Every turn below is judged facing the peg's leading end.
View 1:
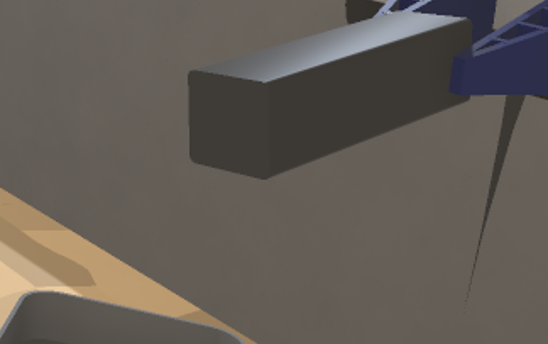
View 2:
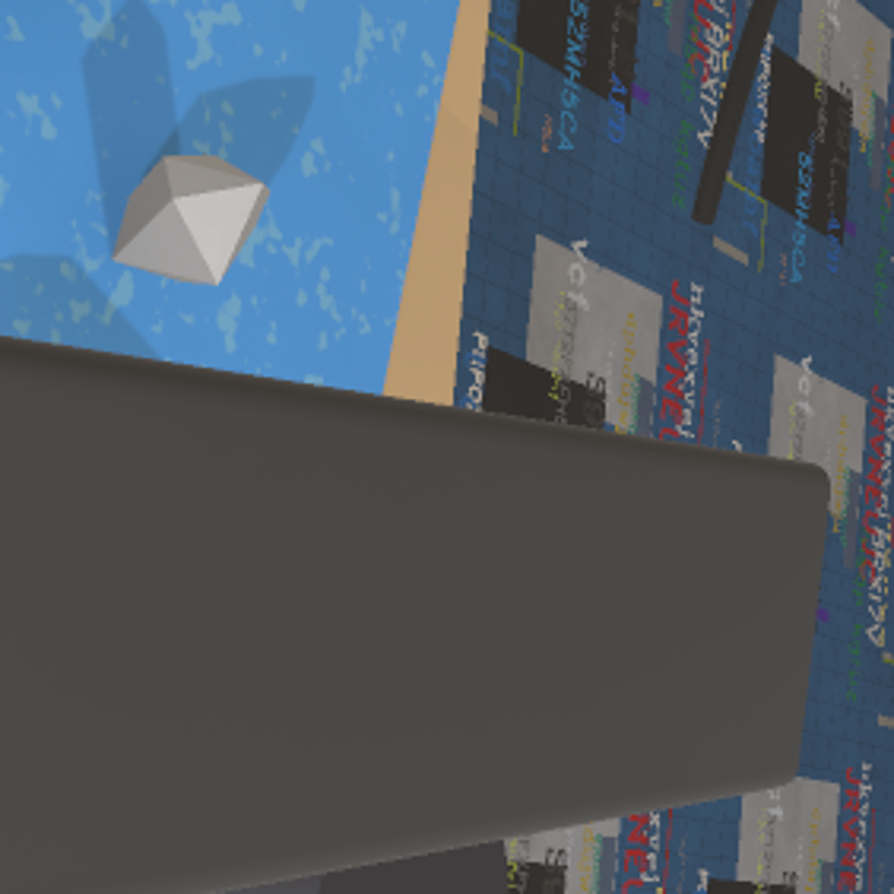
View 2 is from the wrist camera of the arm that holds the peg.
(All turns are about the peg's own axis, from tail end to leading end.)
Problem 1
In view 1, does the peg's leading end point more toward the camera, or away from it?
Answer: Toward
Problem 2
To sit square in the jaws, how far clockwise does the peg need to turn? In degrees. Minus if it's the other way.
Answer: 7
